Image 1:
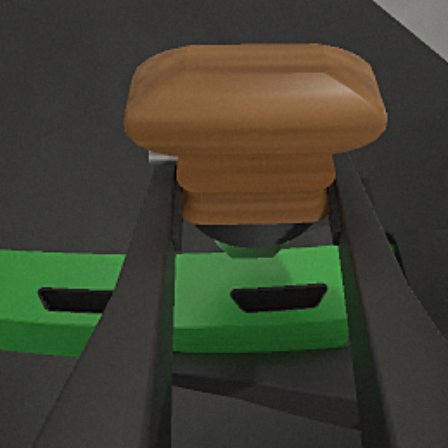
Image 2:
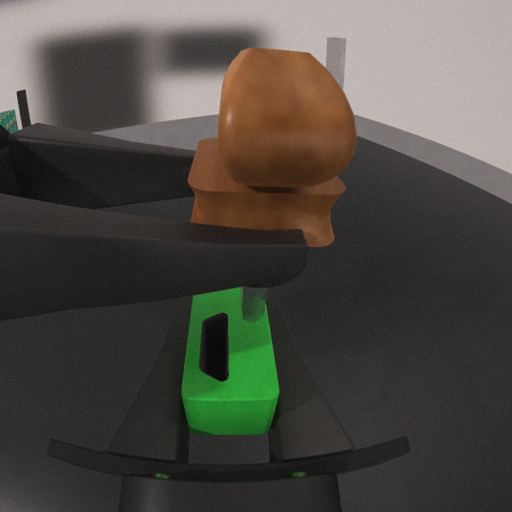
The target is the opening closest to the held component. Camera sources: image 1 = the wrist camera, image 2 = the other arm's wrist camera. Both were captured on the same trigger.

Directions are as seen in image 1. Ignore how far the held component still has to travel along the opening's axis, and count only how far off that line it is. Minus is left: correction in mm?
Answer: 6.4 mm

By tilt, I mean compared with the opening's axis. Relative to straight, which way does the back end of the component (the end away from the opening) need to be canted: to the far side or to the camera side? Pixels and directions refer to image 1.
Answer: Camera side

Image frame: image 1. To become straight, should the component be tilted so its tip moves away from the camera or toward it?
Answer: It should be tilted so its tip moves away from the camera.

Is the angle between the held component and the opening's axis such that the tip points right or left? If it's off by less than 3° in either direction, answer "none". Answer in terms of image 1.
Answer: Left

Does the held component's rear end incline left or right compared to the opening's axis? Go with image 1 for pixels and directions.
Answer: Right

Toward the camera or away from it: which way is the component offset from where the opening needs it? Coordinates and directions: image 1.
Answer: Away

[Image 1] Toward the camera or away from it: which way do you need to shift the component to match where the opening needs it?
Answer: Toward
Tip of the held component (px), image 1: (252, 253)
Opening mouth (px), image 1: (279, 298)
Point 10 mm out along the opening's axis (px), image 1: (278, 281)
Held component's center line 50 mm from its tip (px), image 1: (254, 118)
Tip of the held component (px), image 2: (247, 304)
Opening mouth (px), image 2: (214, 343)
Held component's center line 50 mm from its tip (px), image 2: (264, 128)
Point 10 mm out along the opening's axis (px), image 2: (213, 320)
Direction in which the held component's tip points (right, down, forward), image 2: [-0.03, 0.91, 0.42]
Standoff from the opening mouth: 9.9 mm
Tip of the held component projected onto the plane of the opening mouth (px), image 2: (245, 327)
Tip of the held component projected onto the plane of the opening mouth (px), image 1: (254, 271)

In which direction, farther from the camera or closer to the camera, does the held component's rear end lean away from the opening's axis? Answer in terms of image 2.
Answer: Closer

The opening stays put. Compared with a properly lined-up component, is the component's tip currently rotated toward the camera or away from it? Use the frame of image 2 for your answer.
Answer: The tip is rotated 4° away from the camera.

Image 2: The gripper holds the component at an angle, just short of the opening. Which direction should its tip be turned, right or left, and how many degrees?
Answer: Right, 2 degrees

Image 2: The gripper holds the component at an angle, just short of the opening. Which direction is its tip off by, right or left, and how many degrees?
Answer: Left, 2 degrees
